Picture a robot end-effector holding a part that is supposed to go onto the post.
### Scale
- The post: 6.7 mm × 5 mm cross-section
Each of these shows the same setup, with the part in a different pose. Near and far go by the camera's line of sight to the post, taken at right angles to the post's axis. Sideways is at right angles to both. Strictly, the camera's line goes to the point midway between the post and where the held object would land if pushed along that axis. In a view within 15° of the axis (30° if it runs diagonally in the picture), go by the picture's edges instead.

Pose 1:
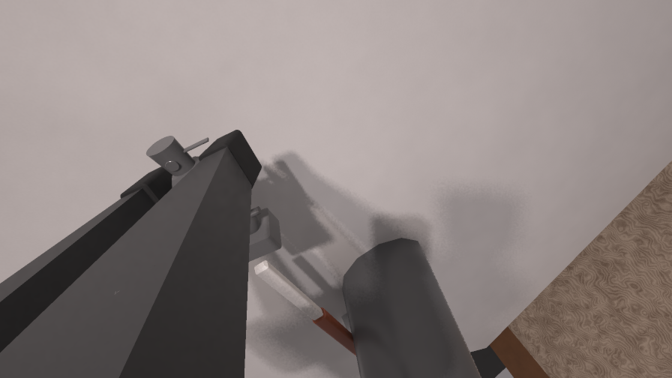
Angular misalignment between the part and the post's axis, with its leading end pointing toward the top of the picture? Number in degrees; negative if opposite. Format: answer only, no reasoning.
1
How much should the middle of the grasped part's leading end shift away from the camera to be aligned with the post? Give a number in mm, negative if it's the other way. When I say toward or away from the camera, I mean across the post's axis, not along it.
1
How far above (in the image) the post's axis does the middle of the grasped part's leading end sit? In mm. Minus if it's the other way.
9
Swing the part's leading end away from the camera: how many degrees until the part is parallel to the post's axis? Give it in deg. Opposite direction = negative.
-1
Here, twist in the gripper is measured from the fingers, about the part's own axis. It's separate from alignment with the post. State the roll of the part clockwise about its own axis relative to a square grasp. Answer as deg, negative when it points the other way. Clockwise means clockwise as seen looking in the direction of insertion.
0
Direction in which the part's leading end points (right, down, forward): [0.37, 0.60, 0.72]

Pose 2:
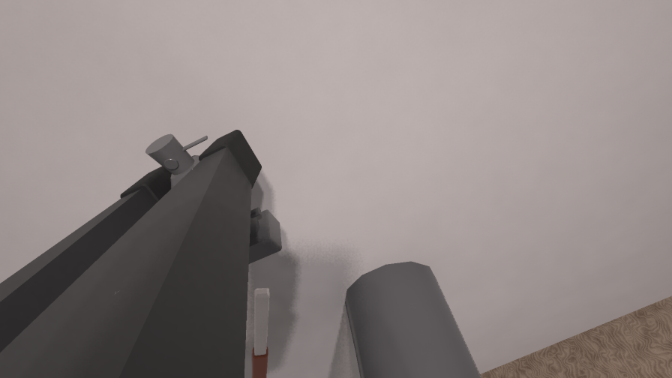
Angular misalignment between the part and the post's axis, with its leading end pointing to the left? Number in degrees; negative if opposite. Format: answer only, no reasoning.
-32
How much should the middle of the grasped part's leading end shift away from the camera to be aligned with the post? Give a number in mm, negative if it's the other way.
-8
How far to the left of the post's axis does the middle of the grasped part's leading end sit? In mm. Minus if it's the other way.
0
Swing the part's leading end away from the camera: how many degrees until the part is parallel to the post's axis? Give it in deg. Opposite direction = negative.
-3
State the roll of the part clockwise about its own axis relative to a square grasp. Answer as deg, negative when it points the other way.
0
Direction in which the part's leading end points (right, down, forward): [0.38, 0.62, 0.69]

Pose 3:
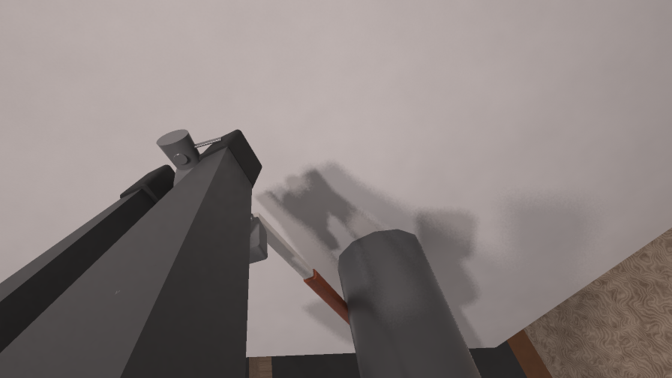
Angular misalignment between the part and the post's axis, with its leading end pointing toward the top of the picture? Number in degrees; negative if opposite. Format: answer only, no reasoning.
-10
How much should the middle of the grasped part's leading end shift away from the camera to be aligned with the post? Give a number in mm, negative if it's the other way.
17
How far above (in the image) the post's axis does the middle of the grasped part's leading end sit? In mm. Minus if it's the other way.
-12
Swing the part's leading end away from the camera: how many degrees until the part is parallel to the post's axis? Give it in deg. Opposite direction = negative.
-5
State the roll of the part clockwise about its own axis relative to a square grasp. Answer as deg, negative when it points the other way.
0
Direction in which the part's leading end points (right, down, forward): [0.20, 0.70, 0.69]

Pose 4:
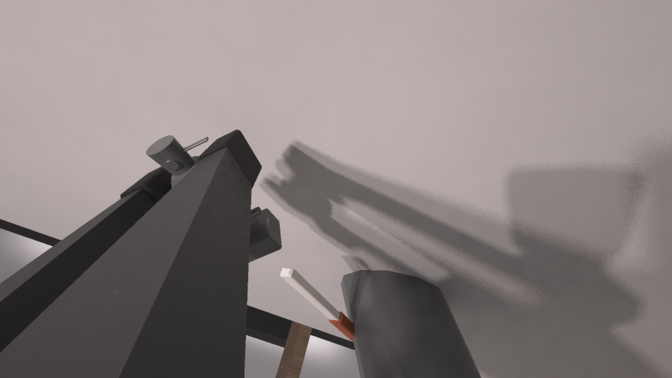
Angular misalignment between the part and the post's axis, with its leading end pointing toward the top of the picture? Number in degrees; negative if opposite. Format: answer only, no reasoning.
0
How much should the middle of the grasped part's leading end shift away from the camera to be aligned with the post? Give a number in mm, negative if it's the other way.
1
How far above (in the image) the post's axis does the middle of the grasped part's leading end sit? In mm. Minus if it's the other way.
3
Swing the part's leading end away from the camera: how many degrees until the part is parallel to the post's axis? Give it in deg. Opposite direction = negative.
-1
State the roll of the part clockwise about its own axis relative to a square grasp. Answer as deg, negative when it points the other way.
0
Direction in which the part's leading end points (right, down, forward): [0.37, 0.60, 0.71]
